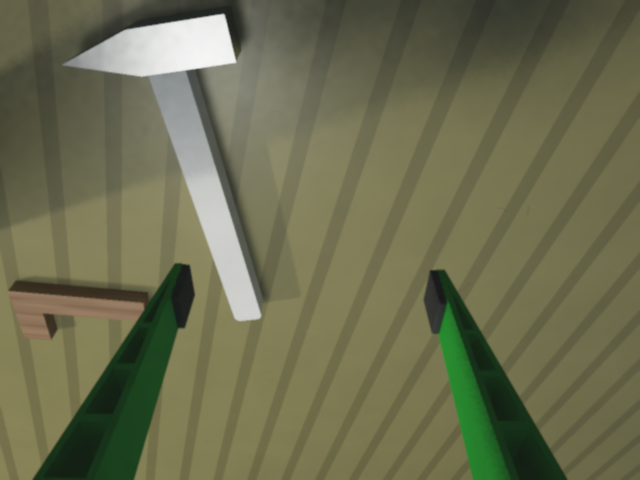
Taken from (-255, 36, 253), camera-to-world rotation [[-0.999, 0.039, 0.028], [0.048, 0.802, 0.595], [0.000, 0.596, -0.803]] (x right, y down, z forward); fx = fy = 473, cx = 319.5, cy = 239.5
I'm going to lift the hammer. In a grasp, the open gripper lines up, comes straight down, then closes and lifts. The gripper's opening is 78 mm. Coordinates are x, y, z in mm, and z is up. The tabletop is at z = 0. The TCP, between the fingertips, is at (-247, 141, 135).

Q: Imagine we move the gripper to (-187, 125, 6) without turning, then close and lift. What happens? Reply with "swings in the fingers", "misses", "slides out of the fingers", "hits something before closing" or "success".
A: success

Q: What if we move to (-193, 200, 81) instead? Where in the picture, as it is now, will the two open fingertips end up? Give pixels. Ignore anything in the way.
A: (132, 299) and (288, 303)

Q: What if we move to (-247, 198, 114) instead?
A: (229, 345) and (406, 349)

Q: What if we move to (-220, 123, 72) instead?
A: (151, 149) and (338, 154)

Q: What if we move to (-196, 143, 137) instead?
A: (41, 292) and (275, 298)

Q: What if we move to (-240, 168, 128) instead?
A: (192, 322) and (398, 326)

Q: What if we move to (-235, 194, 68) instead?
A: (219, 271) and (371, 274)

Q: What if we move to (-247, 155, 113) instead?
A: (212, 270) and (413, 274)
